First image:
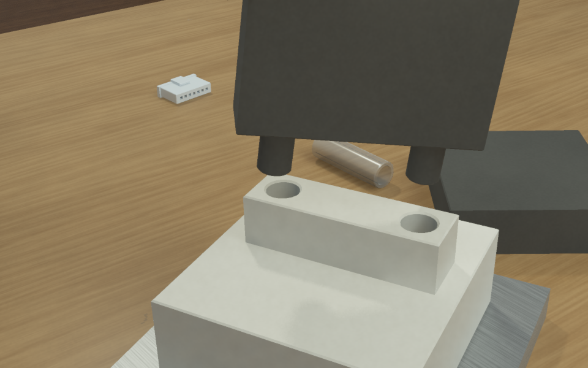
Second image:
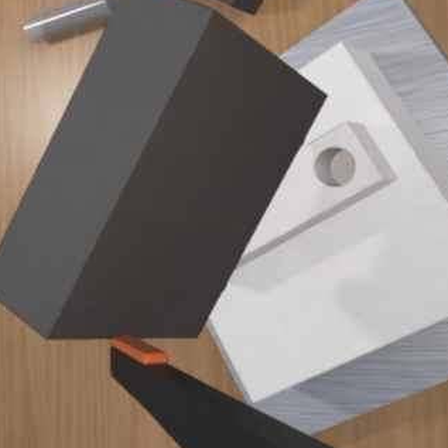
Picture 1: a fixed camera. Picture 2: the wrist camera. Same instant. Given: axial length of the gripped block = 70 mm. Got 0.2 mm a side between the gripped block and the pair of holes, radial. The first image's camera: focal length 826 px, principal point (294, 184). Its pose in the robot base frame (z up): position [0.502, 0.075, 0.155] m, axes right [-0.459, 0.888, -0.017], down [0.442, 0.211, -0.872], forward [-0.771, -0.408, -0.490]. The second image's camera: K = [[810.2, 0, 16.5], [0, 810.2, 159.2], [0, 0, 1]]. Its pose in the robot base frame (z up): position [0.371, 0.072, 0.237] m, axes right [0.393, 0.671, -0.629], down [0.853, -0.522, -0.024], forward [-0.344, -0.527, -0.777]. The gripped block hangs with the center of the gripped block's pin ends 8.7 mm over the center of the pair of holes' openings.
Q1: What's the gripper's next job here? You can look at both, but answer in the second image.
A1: Swing the gripped block's tail end 8 degrees toward the bottom of the picture and 2 degrees further from the camera, pivoting on its tip. Turn it 33 degrees clockwise, as seen from its tail end. Then slide it straight in.

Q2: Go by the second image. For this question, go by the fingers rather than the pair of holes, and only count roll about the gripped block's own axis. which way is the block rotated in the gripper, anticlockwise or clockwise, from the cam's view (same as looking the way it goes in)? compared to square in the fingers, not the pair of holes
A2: clockwise

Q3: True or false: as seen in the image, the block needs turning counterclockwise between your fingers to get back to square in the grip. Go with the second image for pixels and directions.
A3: True

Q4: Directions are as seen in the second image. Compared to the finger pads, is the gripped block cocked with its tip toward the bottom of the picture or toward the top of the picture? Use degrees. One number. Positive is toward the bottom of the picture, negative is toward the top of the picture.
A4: 8
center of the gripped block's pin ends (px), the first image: (348, 174)
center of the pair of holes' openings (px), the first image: (348, 204)
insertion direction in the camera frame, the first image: [0.02, 0.87, 0.49]
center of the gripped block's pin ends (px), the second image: (249, 208)
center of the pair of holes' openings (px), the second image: (264, 207)
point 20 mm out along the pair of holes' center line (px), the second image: (229, 209)
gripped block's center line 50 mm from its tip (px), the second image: (146, 175)
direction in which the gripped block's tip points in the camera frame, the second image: [0.60, 0.17, 0.78]
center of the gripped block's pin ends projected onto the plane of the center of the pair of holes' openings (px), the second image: (264, 207)
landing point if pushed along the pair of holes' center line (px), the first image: (348, 204)

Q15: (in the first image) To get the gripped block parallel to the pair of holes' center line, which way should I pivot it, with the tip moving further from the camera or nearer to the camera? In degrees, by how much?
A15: further, 4 degrees

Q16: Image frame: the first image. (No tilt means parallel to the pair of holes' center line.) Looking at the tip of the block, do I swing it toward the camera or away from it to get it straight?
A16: Away
